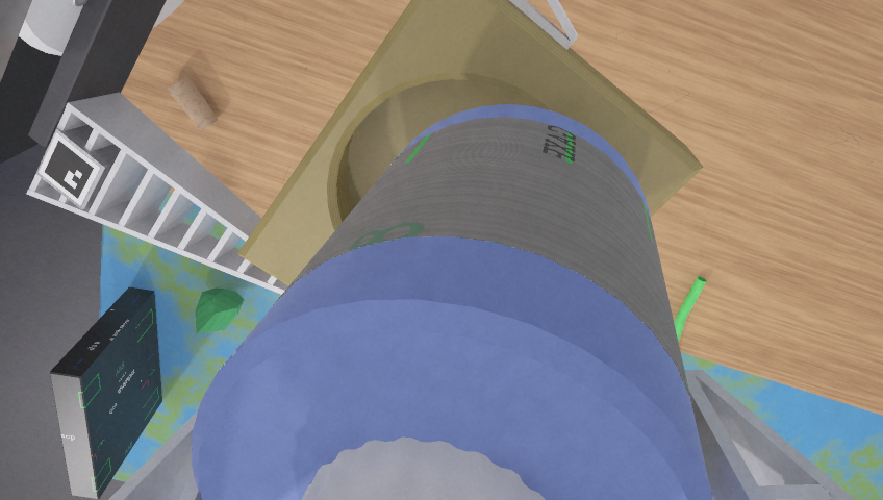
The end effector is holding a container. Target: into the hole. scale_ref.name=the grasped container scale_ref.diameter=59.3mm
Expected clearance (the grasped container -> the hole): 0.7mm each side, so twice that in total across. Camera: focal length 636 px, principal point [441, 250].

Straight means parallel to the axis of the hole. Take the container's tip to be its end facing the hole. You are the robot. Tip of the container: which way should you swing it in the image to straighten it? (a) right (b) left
b

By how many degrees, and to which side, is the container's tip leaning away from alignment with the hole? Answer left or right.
8 degrees, right

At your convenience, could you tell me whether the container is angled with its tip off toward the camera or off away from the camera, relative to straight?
Away

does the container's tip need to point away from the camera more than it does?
no

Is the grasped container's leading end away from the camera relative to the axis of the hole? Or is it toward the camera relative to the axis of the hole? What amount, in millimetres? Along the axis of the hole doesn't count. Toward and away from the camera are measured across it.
2 mm toward

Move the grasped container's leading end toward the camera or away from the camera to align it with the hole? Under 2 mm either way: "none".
none

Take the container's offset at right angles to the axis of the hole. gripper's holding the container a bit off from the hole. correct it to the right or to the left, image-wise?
to the left

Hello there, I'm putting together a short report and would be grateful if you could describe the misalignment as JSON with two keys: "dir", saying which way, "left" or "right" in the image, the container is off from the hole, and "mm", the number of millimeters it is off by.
{"dir": "right", "mm": 12}

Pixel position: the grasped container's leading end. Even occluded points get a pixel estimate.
[508, 237]

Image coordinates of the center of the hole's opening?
[455, 204]

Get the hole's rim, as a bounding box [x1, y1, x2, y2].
[335, 81, 579, 305]

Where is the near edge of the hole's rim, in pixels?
[456, 81]

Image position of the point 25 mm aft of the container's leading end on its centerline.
[494, 294]

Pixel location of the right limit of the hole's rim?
[579, 206]

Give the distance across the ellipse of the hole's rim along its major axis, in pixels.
245

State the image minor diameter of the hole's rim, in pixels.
222

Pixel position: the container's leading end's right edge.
[639, 247]

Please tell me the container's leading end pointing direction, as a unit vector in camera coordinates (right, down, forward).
[0.20, -0.44, 0.88]

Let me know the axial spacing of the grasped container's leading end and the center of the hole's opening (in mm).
20

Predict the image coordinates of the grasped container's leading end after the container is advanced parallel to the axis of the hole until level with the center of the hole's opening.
[506, 199]

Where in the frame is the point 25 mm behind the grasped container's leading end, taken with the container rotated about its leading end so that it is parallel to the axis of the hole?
[512, 300]
